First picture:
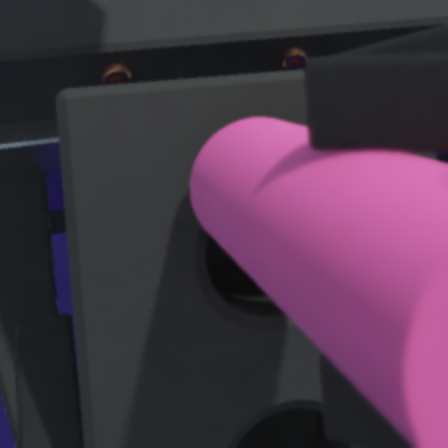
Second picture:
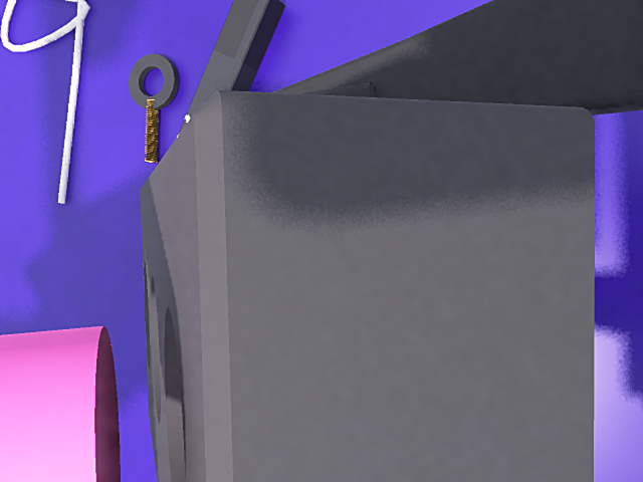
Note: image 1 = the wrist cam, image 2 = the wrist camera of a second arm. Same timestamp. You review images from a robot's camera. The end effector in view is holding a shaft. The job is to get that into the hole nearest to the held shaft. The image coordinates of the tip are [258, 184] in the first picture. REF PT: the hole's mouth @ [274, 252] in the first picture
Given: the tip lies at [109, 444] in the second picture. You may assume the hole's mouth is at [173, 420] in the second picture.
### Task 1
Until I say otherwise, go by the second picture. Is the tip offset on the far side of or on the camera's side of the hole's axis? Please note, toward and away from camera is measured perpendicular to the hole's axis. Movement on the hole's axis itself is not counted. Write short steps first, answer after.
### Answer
The second picture: tip at [109, 444], hole at [173, 420]
The first picture: tip at [258, 184], hole at [274, 252]
Let g be the gap along the axis, d the offset away from the second picture's camera, and s the offset downward in the second picture
s ≈ 1.4 mm
In the second picture it looks 5.2 mm out along the axis: 1.0 g + 0.07 d = 5.2
In the first picture it looks -7.6 mm out along the axis: 0.25 g + 0.85 d + 0.47 s = -7.6
Solving: g = 6.0 mm, d = -11.5 mm
So: camera's side
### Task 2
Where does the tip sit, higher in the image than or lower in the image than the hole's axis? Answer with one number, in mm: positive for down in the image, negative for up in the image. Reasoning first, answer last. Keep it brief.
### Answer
Tip at [109, 444], hole at [173, 420]
Gap along the axis ≈ 5.9 mm
Pushed straight in, it lands at [183, 434]
Its miss has a component of 15.3 px down in the image
Scale that way ≈ 10.93 px/mm
Offset = 15.3 / 10.93 = 1.4 mm
So: +1.4
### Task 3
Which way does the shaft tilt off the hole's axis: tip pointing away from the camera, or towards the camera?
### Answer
towards
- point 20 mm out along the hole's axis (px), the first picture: [305, 273]
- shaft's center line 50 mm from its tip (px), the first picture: [370, 249]
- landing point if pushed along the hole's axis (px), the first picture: [251, 181]
